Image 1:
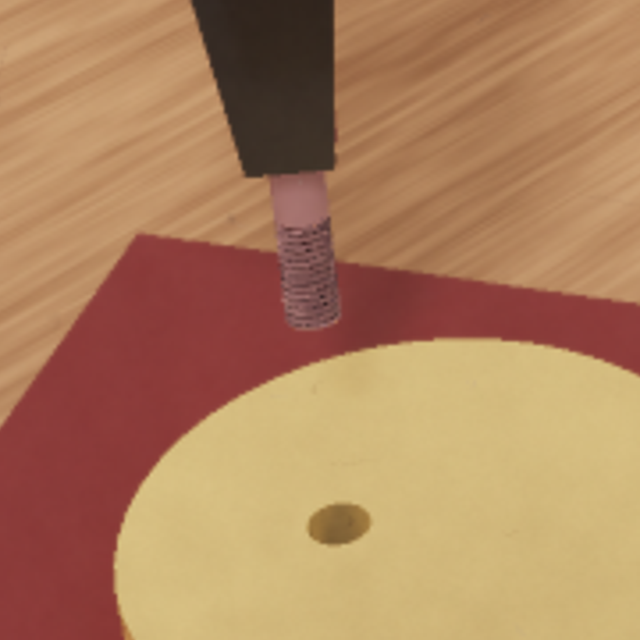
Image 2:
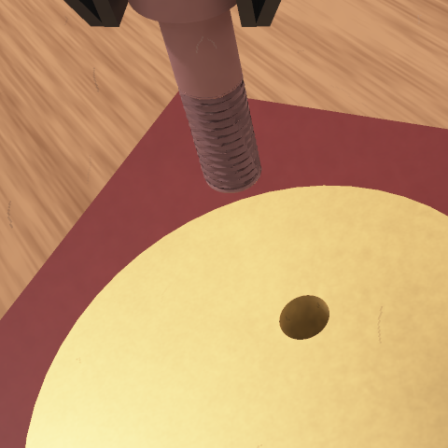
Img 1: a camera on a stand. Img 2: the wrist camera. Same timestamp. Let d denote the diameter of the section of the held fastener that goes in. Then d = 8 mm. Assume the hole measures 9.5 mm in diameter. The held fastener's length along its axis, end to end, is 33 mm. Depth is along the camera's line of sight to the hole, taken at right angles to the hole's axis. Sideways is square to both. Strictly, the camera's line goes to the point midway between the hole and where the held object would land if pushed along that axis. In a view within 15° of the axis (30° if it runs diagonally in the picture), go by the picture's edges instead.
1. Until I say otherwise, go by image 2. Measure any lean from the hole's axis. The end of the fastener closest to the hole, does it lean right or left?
It leans left.
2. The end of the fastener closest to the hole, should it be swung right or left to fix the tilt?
It should be swung right.
